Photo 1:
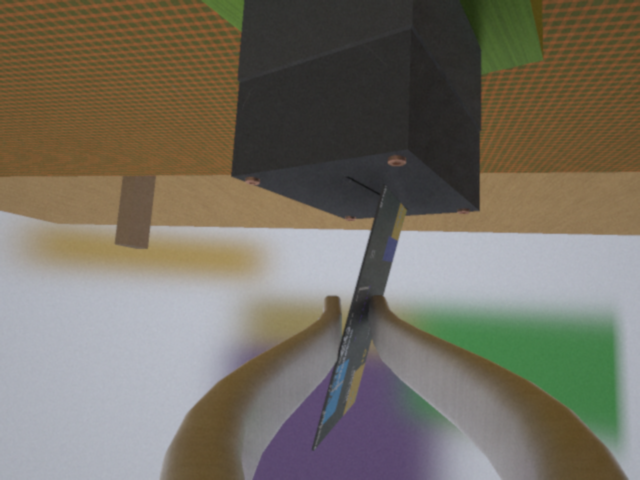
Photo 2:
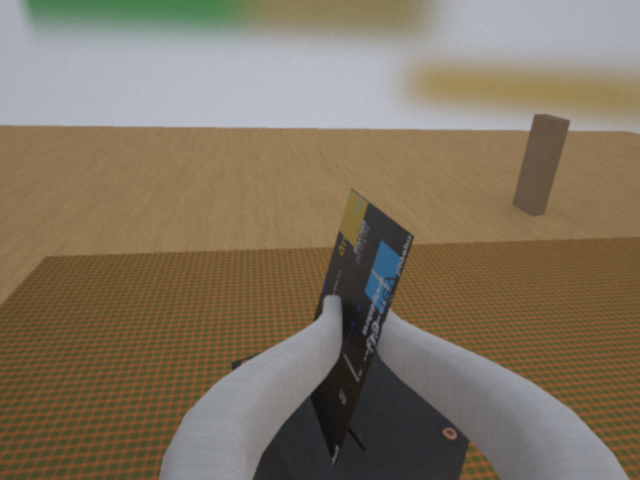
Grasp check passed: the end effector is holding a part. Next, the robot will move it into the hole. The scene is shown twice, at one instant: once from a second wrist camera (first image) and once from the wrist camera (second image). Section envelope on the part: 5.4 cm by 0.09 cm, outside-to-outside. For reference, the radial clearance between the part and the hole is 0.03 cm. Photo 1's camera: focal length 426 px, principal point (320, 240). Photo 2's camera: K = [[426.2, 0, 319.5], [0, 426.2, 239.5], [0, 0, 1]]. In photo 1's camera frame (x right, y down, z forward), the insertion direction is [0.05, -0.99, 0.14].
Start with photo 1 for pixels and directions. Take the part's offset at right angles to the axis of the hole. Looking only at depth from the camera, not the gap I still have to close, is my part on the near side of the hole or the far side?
It's on the near side.
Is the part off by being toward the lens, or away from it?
Toward the lens, 8 mm.
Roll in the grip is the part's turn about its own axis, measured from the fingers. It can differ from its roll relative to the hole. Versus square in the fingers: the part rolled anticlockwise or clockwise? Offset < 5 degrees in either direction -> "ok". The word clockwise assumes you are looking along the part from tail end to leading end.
Anticlockwise
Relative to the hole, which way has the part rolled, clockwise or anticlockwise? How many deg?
15 degrees clockwise
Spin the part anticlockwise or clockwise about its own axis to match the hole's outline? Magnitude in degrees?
15 degrees anticlockwise
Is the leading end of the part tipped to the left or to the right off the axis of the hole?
Right
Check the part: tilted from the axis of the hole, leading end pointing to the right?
Yes
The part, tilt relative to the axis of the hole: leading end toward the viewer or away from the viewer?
Toward
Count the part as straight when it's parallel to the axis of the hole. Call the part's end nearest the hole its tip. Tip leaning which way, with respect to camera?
Toward the camera.
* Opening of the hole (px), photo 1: (381, 195)
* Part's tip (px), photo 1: (396, 199)
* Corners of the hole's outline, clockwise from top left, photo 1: (345, 177), (349, 176), (408, 208), (404, 209)
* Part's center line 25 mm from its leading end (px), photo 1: (379, 264)
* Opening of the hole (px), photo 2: (327, 400)
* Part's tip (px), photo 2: (315, 409)
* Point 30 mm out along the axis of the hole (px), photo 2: (330, 343)
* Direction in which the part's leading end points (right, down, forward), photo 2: [-0.25, 0.92, 0.29]
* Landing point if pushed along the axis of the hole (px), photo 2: (314, 415)
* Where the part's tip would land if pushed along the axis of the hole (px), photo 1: (397, 190)
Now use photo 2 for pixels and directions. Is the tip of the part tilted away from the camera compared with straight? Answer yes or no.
no
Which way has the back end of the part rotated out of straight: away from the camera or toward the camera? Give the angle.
Away from the camera, 8°
